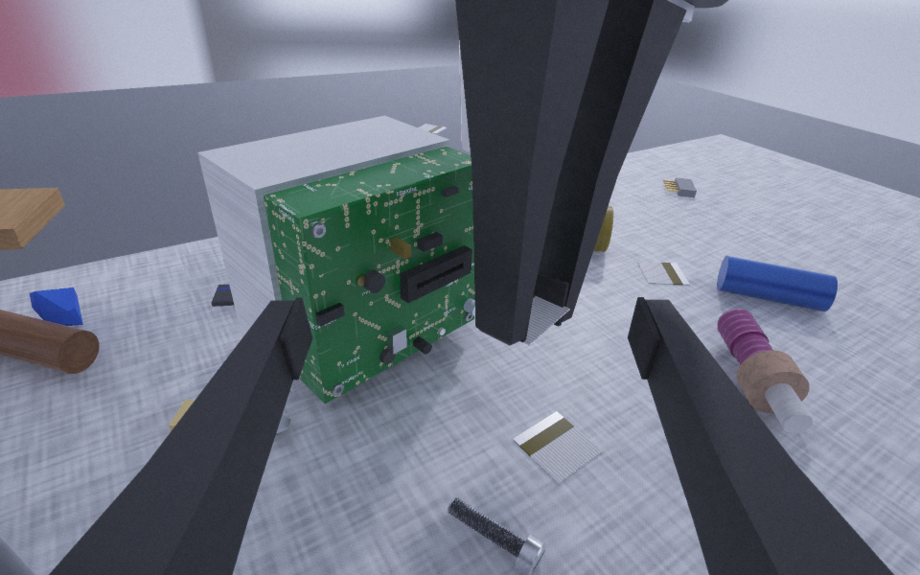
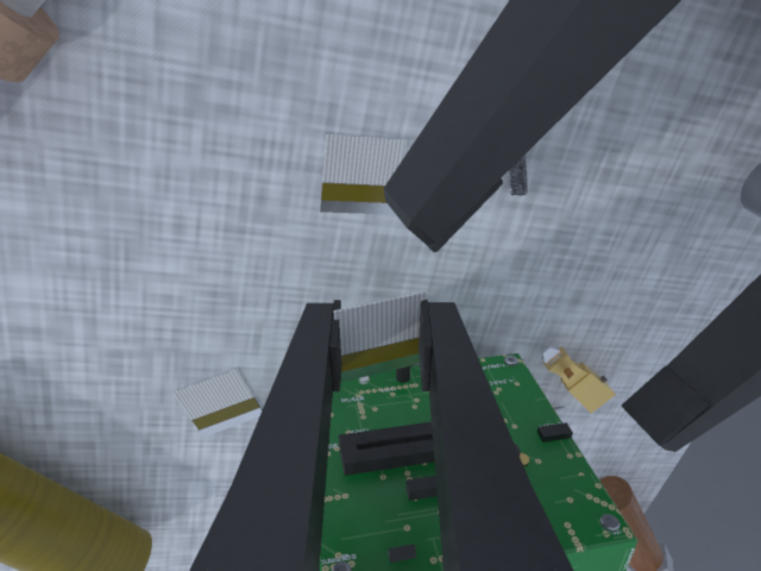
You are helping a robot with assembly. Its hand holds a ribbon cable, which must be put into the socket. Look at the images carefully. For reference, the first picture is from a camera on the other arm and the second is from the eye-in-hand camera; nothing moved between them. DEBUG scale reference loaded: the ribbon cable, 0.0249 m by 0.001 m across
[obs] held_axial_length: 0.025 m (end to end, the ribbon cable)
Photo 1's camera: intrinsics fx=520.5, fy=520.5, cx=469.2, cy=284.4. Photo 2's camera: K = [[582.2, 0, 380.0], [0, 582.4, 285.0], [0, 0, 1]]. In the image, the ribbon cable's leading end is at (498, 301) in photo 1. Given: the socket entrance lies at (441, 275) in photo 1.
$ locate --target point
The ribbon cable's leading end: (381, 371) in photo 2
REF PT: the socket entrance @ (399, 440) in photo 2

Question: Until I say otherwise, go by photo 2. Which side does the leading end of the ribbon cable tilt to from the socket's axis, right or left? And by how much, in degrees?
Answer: right, 1°
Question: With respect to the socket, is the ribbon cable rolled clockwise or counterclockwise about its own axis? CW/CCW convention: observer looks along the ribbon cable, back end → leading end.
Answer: counterclockwise
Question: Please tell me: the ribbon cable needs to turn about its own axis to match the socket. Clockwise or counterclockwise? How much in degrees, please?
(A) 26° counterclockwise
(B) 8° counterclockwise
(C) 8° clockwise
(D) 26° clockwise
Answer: C
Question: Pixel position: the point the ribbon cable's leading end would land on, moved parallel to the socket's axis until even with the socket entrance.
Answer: (380, 439)
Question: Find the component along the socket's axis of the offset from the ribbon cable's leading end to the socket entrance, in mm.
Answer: 27 mm
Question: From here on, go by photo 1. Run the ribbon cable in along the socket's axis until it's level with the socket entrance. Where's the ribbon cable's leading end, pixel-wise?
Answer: (451, 274)
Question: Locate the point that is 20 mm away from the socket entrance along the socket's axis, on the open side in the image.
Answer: (476, 296)
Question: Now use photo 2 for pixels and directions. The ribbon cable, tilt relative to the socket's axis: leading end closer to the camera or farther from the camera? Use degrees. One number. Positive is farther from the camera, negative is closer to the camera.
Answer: 4
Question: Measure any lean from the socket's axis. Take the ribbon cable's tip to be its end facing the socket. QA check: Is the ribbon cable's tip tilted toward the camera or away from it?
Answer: The tip is tilted 4° away from the camera.
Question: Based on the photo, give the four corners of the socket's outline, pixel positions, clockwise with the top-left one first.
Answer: (356, 444), (439, 432), (441, 437), (357, 449)
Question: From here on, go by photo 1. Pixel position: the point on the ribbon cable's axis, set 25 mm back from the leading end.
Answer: (550, 326)
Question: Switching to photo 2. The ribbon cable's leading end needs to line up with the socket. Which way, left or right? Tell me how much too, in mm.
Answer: right, 6 mm
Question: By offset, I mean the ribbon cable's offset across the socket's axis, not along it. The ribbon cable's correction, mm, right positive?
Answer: 6 mm
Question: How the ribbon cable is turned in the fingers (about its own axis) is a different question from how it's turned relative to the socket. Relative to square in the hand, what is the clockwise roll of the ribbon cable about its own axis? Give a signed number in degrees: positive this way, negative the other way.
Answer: -19
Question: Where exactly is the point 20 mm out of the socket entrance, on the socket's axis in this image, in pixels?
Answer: (400, 391)
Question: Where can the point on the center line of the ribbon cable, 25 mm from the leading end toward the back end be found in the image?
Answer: (381, 301)
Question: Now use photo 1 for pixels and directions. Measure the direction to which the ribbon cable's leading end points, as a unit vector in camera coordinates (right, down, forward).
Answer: [-0.73, -0.34, 0.59]
